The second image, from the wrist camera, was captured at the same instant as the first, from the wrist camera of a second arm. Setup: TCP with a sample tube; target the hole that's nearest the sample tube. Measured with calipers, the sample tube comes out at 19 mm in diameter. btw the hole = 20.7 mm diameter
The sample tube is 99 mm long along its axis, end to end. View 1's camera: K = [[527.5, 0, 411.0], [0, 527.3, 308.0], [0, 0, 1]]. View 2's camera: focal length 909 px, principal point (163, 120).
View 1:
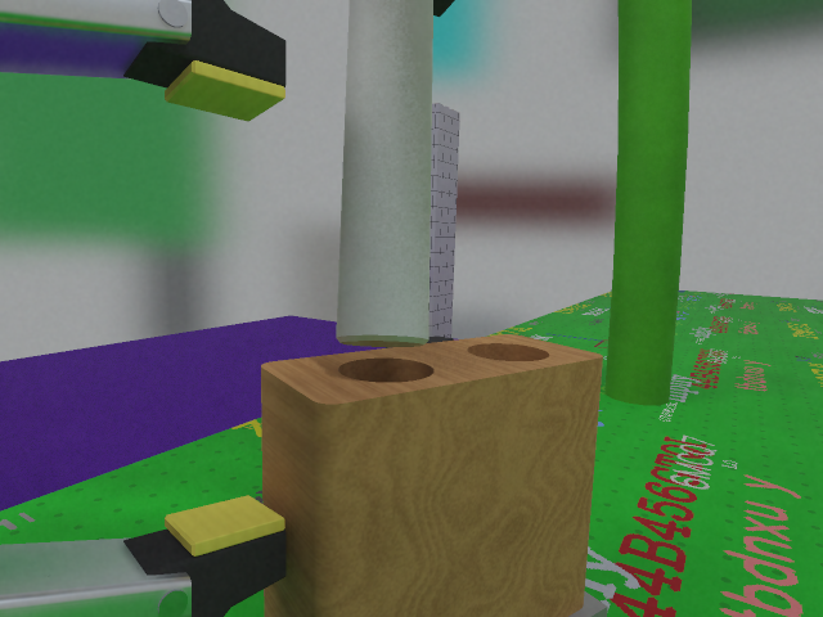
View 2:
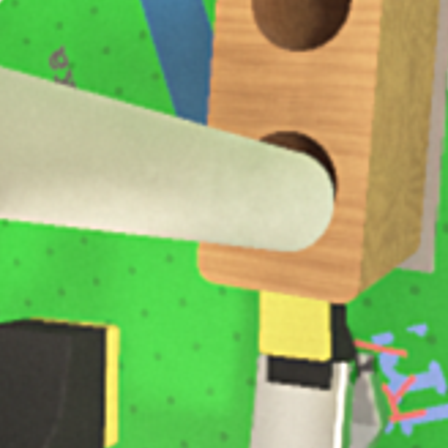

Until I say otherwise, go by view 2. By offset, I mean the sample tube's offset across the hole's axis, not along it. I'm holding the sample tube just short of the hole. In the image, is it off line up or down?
down
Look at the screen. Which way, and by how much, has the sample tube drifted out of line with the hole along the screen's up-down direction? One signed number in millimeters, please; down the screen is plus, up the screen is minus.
+4 mm
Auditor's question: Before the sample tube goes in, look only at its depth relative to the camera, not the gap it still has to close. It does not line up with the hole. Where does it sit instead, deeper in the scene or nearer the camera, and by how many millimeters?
Nearer the camera, 2 mm
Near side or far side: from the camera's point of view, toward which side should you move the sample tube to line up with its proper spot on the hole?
Far side
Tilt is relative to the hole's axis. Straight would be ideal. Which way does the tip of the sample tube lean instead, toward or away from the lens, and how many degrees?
Toward the lens, 10°
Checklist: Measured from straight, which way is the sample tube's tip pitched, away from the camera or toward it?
The tip is pitched 10° toward the camera.
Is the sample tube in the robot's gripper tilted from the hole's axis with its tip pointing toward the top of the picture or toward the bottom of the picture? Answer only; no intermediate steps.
Down
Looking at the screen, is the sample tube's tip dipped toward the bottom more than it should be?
Yes
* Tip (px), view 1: (382, 344)
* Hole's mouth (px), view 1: (386, 369)
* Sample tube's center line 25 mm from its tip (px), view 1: (385, 226)
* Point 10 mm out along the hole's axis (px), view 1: (387, 323)
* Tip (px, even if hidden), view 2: (291, 202)
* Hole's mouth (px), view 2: (286, 182)
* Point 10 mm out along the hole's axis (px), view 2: (270, 185)
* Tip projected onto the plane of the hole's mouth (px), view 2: (301, 199)
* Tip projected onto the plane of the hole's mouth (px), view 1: (381, 374)
